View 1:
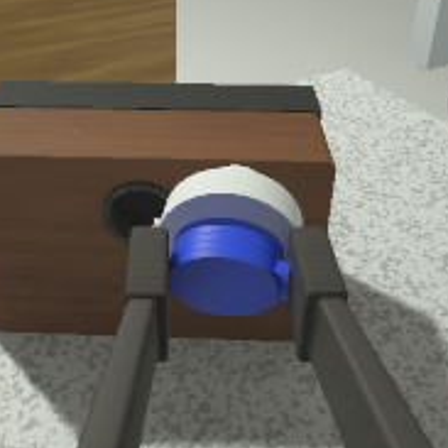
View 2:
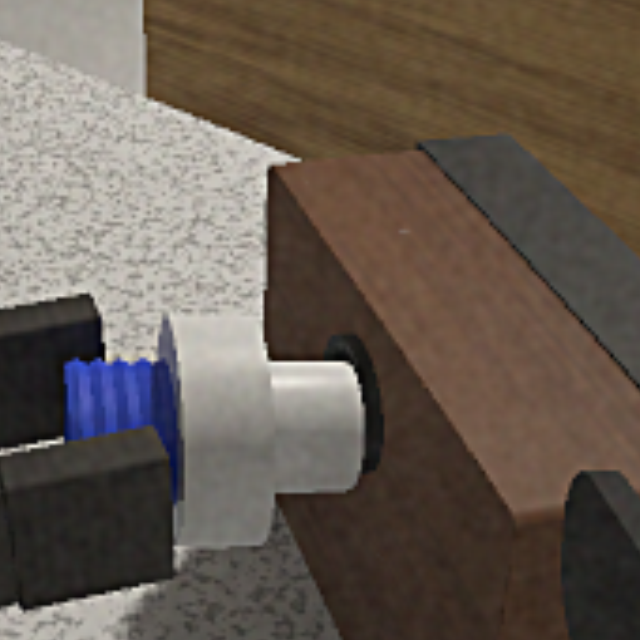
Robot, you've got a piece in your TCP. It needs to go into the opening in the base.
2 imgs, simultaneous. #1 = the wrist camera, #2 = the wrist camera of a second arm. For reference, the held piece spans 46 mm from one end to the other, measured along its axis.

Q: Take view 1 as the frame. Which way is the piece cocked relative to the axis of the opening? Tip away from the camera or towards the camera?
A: away
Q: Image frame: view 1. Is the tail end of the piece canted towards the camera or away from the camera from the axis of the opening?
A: towards
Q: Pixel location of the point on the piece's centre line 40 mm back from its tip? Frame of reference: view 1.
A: (224, 271)
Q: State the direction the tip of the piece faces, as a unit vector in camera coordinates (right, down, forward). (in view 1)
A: [0.17, -0.41, 0.90]
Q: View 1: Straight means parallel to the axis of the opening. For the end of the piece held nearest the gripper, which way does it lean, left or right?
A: left
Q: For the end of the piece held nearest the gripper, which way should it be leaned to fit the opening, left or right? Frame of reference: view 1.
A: right
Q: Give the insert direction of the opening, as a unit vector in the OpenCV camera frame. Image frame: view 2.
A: [0.97, -0.15, 0.21]
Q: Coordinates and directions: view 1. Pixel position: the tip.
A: (236, 193)
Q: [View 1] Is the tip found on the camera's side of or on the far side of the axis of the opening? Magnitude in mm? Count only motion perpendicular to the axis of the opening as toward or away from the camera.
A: camera's side, 20.7 mm
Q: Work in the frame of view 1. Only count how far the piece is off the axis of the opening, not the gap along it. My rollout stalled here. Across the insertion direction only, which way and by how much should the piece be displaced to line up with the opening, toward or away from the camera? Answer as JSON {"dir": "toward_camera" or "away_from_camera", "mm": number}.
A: {"dir": "away_from_camera", "mm": 20.7}
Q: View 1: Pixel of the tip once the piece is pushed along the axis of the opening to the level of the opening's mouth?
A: (235, 173)
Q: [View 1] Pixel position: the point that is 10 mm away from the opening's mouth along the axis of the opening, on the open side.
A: (137, 235)
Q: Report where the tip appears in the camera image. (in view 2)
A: (348, 426)
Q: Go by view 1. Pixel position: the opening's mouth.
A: (139, 217)
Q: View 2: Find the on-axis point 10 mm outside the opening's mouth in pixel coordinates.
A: (295, 412)
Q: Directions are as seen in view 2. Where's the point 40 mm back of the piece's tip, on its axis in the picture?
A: (105, 432)
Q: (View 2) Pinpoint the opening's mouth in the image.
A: (344, 405)
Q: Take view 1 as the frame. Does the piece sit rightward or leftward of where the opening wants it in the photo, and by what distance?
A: Rightward, 32.2 mm
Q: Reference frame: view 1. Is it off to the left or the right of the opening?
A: right
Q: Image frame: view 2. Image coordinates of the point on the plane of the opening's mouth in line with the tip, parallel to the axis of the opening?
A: (413, 416)
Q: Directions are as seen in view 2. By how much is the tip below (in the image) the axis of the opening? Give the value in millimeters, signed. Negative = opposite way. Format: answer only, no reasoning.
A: 3.8
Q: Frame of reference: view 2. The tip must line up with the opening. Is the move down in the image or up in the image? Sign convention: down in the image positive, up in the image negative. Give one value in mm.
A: -3.8
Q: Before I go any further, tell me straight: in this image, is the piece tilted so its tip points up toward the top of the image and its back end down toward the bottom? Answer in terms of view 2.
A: No
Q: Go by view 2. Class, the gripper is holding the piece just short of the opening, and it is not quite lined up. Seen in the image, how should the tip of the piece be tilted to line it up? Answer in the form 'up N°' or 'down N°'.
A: up 7°
